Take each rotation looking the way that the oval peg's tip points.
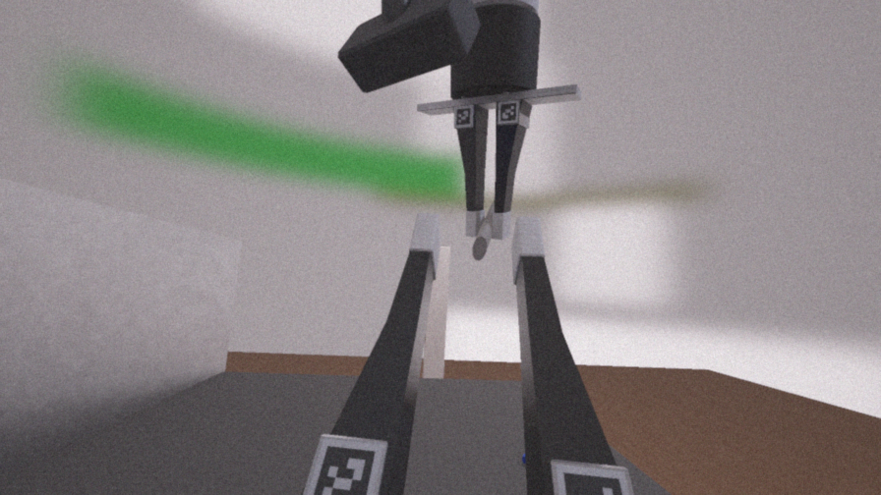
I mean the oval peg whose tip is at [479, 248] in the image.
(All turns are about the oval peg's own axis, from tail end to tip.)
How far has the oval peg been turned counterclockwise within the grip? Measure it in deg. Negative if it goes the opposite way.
+15
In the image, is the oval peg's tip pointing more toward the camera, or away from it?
toward
